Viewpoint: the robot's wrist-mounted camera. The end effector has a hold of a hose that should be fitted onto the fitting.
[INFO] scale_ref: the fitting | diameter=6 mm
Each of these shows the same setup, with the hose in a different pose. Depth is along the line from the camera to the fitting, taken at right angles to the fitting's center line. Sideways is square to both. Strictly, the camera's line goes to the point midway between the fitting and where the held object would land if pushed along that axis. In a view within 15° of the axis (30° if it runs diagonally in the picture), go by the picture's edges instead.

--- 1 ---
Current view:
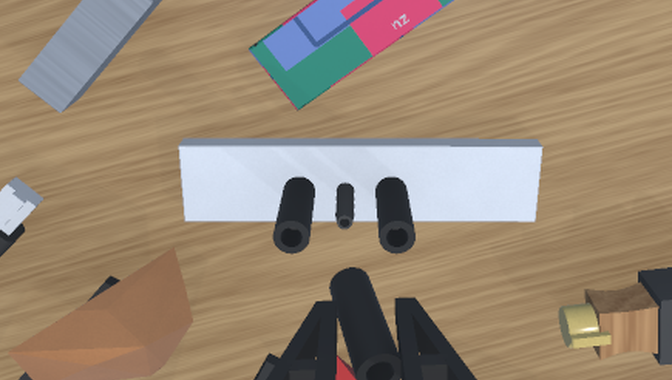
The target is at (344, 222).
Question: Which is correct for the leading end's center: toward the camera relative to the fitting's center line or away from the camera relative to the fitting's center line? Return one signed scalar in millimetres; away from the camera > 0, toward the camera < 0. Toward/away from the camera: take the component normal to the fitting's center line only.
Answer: 1

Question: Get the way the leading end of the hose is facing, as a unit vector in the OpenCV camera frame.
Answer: [-0.23, -0.38, 0.90]

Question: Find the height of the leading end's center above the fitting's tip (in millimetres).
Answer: 31

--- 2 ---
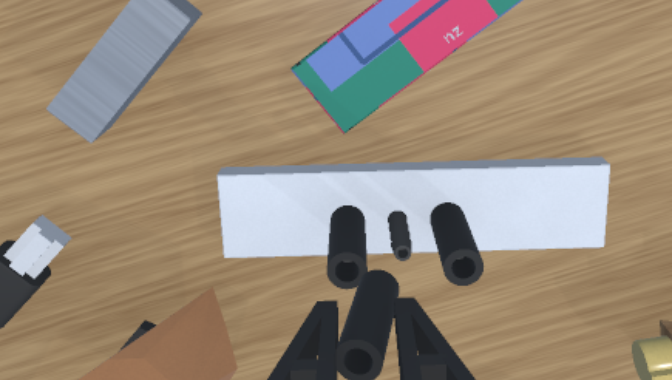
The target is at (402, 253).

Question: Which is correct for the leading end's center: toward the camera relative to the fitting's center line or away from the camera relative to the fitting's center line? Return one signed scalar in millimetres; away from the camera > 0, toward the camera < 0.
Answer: 3

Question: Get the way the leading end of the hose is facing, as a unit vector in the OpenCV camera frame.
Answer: [0.17, -0.25, 0.95]

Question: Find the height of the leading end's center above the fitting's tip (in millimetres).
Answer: 12

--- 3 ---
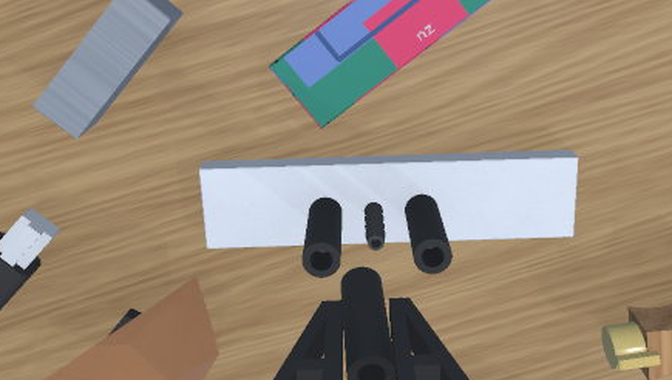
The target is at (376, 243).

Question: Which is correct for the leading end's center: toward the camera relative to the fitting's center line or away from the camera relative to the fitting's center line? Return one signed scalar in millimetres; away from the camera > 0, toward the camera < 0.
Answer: 1

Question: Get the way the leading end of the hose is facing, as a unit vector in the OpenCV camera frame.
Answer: [-0.07, -0.40, 0.92]

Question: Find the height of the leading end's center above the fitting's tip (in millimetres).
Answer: 20

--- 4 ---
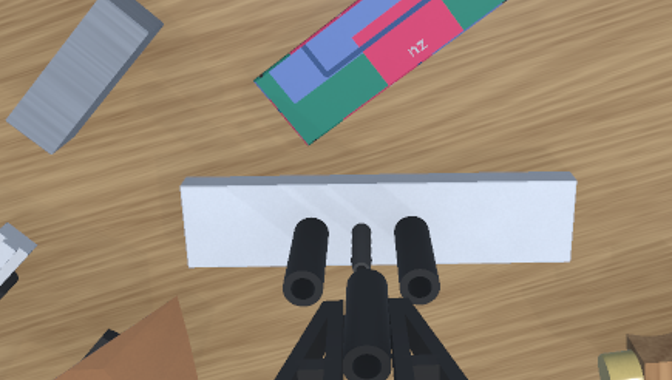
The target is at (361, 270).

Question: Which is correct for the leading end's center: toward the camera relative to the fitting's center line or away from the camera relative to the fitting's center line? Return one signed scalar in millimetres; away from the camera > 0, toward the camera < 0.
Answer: -1

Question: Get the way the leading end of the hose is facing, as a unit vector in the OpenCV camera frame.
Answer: [0.01, -0.30, 0.95]

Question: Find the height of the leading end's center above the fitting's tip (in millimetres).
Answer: 10

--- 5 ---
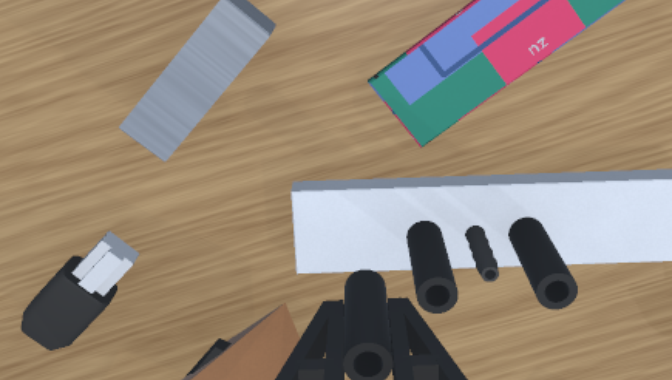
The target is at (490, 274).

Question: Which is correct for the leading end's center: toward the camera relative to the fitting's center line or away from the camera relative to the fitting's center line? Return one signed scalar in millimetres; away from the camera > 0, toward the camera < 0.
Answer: -7

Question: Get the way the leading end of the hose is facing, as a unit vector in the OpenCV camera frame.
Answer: [-0.01, -0.27, 0.96]

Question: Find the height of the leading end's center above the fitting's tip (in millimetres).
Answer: 6

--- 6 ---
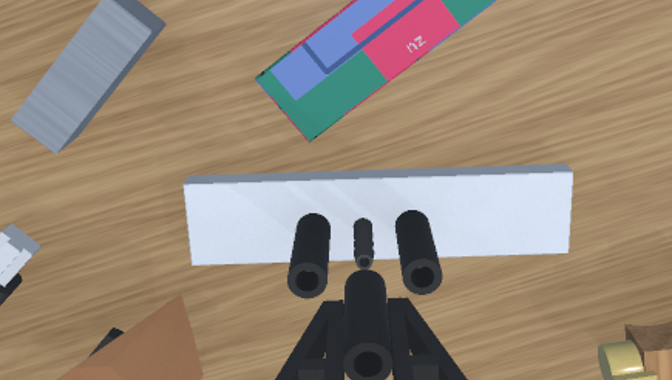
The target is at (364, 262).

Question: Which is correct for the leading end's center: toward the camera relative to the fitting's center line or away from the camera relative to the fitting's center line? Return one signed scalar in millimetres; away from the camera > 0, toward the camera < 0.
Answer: 0

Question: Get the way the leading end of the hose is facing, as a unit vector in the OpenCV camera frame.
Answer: [-0.01, -0.27, 0.96]

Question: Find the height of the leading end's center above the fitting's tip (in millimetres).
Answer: 13

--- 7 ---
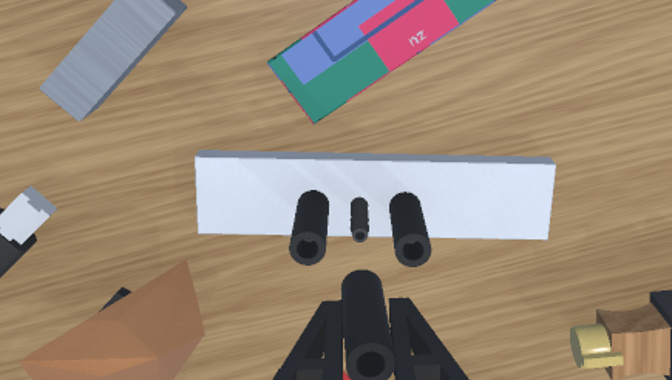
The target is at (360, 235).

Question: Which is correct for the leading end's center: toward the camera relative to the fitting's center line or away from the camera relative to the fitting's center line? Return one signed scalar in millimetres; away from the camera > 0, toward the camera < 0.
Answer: 0

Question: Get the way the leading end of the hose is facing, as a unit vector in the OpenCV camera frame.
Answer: [-0.06, -0.27, 0.96]

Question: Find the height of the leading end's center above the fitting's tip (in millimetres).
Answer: 30

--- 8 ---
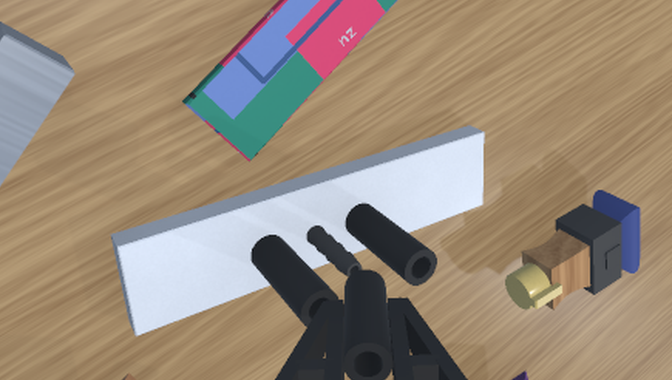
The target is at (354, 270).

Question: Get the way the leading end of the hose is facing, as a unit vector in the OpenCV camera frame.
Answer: [-0.01, -0.27, 0.96]

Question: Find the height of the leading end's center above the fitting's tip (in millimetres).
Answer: 7
